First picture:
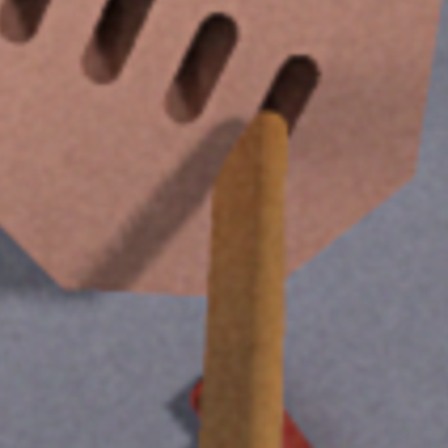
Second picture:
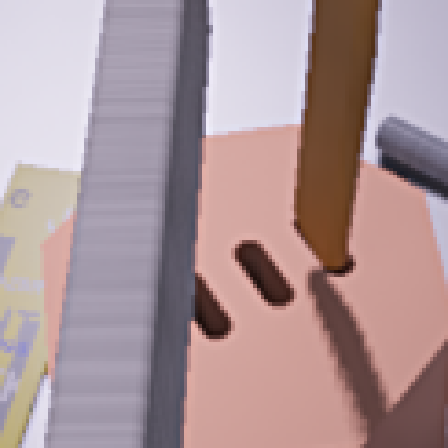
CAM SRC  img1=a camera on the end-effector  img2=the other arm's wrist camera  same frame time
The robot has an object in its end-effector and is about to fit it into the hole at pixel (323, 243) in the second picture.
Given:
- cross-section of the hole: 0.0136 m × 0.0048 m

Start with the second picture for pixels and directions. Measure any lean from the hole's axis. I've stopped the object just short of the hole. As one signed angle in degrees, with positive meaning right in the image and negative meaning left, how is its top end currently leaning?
4°

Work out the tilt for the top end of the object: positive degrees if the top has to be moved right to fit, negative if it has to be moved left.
-4°

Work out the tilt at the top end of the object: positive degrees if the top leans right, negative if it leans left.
+4°

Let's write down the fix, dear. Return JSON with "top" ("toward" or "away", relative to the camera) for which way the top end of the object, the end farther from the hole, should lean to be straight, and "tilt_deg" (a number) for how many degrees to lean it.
{"top": "away", "tilt_deg": 6}

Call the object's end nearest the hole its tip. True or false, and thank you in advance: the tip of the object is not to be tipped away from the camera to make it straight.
True

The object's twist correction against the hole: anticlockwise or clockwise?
The twist correction is anticlockwise.

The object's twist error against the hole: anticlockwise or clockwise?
The twist error is clockwise.

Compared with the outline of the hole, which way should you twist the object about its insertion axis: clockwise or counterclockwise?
Twist it counterclockwise.

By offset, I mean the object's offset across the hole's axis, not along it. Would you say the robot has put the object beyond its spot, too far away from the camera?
No

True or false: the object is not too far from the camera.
True

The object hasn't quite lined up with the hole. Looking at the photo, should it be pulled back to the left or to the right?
It should be pulled back to the right.
